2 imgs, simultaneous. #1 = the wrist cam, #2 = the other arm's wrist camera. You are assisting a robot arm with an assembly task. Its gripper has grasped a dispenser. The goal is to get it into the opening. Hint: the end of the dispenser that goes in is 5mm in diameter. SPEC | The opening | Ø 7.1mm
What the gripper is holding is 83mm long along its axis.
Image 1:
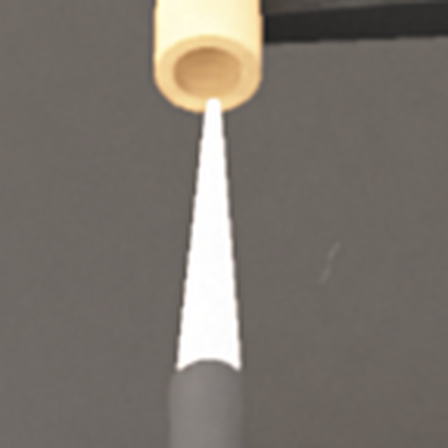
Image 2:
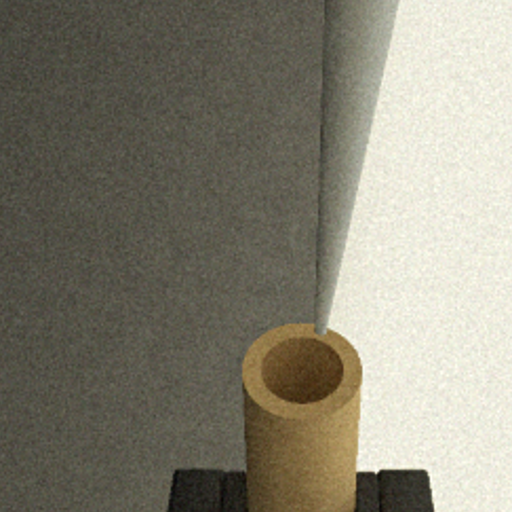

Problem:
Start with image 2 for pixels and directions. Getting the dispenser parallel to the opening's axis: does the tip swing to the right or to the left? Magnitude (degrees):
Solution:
3.8° right
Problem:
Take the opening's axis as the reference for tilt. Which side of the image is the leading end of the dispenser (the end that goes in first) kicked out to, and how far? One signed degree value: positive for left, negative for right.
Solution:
3.8°
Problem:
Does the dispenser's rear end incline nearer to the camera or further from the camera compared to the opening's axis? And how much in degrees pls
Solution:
0.2° further
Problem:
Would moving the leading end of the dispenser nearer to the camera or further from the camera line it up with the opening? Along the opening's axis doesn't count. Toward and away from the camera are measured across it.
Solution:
Further
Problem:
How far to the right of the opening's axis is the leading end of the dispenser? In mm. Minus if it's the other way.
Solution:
1.5
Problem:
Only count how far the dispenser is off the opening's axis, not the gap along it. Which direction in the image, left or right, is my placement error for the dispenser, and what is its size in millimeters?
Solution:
Right, 1.5 mm
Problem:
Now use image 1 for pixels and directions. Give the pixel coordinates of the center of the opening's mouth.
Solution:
(208,73)
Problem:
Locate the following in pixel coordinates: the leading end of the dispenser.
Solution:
(213,104)
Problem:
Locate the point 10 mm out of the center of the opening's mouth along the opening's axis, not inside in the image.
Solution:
(207,145)
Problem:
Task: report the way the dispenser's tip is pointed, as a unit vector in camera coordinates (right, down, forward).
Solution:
[0.01, -0.68, 0.73]
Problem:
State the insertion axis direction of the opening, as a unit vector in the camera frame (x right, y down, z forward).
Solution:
[0.00, -0.73, 0.68]
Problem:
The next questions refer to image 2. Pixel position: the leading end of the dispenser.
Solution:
(320,330)
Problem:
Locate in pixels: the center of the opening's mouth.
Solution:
(302,369)
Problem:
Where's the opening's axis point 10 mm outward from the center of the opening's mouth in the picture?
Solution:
(302,290)
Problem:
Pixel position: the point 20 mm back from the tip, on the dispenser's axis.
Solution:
(343,146)
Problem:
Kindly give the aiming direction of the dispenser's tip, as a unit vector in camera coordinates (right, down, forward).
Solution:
[-0.08, 0.74, 0.67]
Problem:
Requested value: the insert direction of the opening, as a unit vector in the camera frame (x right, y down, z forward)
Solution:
[-0.01, 0.74, 0.68]
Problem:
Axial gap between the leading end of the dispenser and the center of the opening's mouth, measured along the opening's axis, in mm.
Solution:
6.1 mm
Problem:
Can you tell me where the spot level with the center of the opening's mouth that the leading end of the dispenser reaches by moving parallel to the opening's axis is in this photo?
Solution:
(319,376)
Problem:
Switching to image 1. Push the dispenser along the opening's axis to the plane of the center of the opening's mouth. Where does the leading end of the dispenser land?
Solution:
(213,61)
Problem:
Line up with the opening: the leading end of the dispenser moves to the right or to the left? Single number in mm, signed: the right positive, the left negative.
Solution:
-0.6
